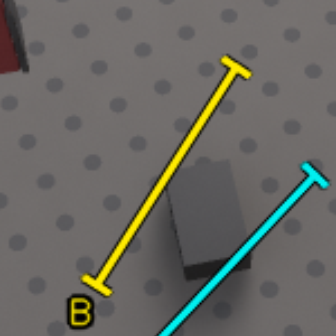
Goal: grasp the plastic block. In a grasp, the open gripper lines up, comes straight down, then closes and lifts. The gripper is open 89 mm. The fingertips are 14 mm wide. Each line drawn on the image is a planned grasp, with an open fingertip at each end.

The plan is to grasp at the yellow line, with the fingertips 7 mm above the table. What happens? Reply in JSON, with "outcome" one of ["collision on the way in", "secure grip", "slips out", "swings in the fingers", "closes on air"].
{"outcome": "slips out"}
